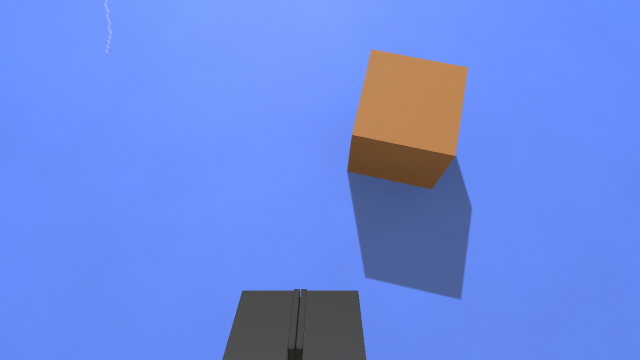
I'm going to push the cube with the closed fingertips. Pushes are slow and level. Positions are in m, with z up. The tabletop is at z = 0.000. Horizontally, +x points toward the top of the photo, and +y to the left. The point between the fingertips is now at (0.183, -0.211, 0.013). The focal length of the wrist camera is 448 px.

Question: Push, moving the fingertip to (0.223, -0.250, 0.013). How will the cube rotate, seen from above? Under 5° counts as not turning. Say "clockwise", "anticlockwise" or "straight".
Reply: anticlockwise

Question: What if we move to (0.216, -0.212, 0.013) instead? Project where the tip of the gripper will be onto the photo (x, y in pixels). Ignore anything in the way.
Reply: (306, 170)

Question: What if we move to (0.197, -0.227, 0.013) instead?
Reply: (370, 246)

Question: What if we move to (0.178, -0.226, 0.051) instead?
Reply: (390, 322)

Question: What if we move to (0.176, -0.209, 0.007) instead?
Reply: (291, 340)

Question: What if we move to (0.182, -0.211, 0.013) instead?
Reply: (302, 312)

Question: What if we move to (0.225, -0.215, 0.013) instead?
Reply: (319, 138)
